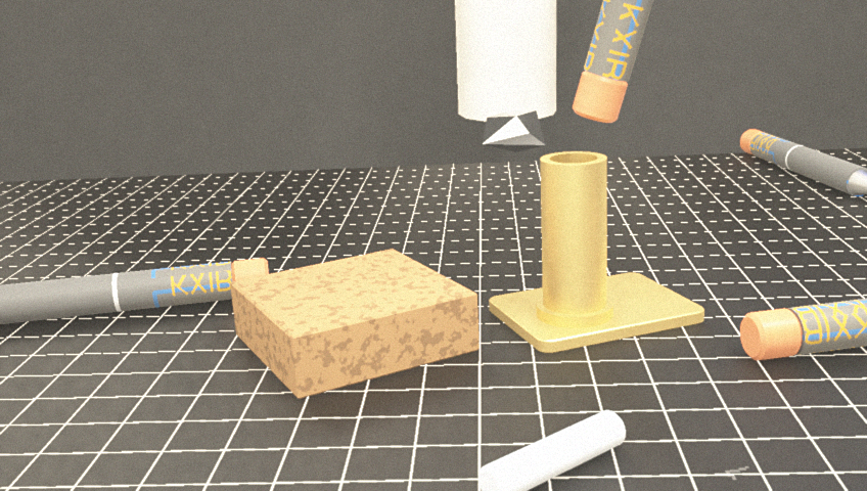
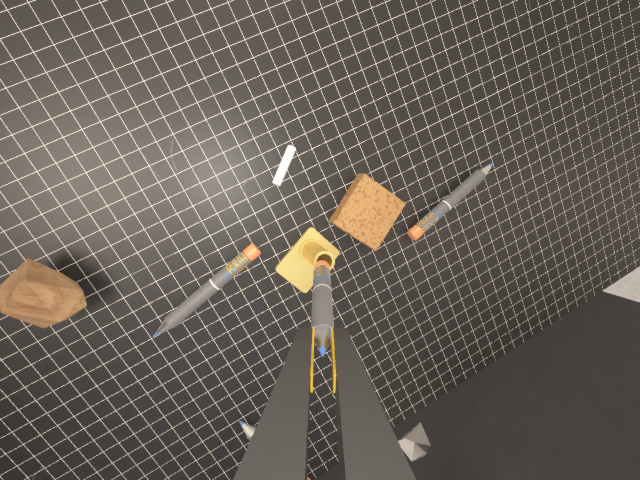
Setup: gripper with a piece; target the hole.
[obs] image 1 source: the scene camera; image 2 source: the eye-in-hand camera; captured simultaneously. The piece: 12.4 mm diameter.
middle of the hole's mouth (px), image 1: x=573, y=158
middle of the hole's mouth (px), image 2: x=324, y=261
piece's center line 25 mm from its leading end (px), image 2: x=321, y=279
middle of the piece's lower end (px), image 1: x=593, y=116

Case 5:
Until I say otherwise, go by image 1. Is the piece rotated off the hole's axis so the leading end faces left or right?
left
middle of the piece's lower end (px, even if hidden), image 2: x=321, y=267
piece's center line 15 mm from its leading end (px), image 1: x=609, y=62
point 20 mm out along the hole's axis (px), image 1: x=572, y=85
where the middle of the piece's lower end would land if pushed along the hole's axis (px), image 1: x=593, y=158
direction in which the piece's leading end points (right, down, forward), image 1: [-0.23, 0.92, 0.32]
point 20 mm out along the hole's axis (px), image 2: x=331, y=267
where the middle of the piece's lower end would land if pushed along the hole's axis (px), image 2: x=318, y=263
